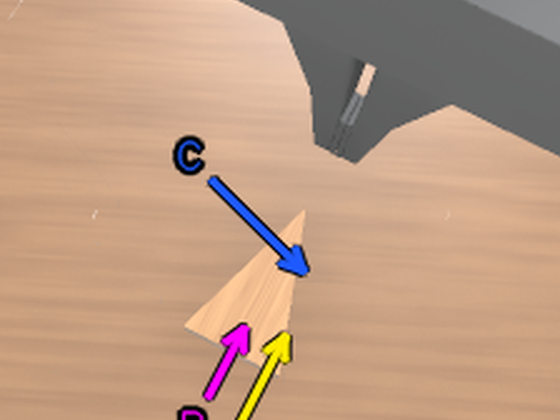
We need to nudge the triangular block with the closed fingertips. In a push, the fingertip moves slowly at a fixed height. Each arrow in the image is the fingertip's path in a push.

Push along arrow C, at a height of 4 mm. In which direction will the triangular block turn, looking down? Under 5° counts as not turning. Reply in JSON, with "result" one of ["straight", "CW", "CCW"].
{"result": "CW"}
